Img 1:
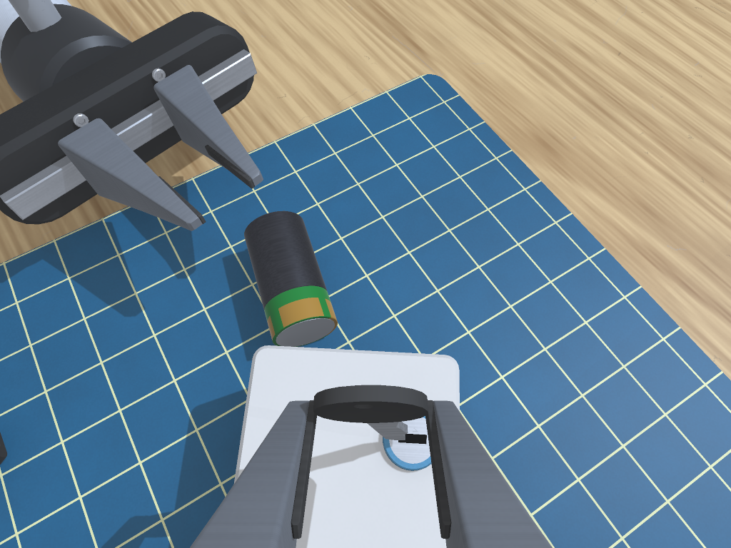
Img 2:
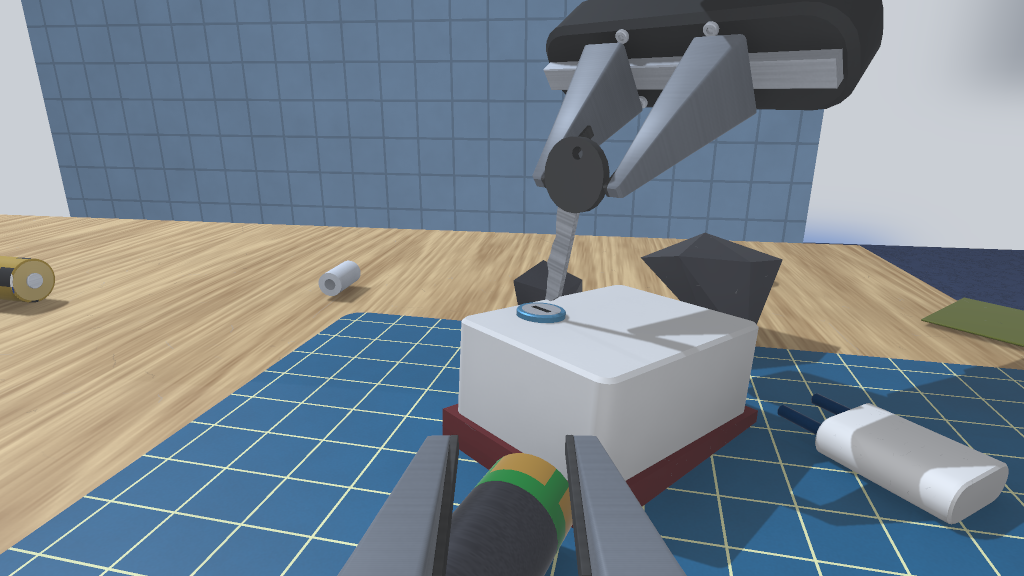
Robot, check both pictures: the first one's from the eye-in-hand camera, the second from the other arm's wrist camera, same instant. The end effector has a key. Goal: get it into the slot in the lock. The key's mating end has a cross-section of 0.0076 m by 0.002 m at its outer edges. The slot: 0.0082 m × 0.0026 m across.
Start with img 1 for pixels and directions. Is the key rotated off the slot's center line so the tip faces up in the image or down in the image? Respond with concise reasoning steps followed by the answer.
Tip at (400, 436)
50 mm back along its center line: (364, 399)
If it were straight, that would be at (415, 411)
The difference has a component of 13.6 px up in the image
At about 5.3 px/mm, that's 13.6 / 5.3 = 2.6 mm
Its back end leans asin(2.6 / 50) = 3° that way, so its tip points down in the image
Final answer: Down
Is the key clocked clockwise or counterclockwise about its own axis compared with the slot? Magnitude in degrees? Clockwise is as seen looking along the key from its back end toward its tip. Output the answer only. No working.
Counterclockwise, 3°
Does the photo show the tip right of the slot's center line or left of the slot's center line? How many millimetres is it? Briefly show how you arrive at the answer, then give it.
Tip at (400, 436), slot at (412, 438)
Gap along the axis ≈ 4.5 mm
Pushed straight in, it lands at (400, 438)
Its miss has a component of 12.4 px left
Scale that way ≈ 3.45 px/mm
Offset = 12.4 / 3.45 = 3.6 mm
Final answer: Left, 3.6 mm
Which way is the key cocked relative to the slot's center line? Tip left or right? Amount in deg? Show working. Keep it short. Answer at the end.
Tip at (400, 436)
50 mm back along its center line: (364, 399)
If it were straight, that would be at (415, 411)
The difference has a component of 50.2 px left
At about 5.19 px/mm, that's 50.2 / 5.19 = 9.7 mm
Its back end leans asin(9.7 / 50) = 11° that way, so its tip points right
Final answer: Right, 11°
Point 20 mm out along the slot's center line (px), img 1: (418, 431)
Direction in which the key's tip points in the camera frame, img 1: [0.19, 0.43, 0.88]
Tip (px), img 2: (549, 299)
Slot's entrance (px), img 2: (541, 309)
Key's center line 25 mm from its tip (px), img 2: (564, 230)
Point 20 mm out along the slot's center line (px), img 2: (545, 252)
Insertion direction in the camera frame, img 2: [-0.06, 0.96, 0.26]
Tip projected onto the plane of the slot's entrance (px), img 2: (548, 311)
